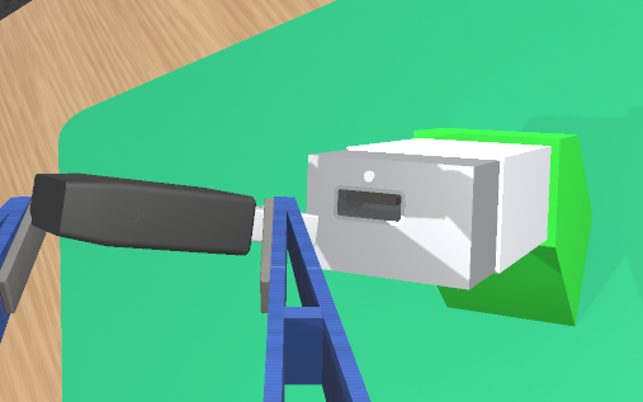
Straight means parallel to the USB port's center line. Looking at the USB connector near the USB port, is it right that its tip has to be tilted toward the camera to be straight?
No

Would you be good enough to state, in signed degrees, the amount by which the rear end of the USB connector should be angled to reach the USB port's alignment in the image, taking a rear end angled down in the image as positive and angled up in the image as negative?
+18°

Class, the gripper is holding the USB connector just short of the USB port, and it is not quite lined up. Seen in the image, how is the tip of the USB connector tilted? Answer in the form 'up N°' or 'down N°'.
down 18°

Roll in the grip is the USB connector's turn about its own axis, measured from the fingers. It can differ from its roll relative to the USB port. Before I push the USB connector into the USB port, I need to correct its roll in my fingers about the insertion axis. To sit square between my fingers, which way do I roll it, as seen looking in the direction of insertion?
Counterclockwise

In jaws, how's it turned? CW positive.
+14°

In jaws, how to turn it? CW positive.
-14°
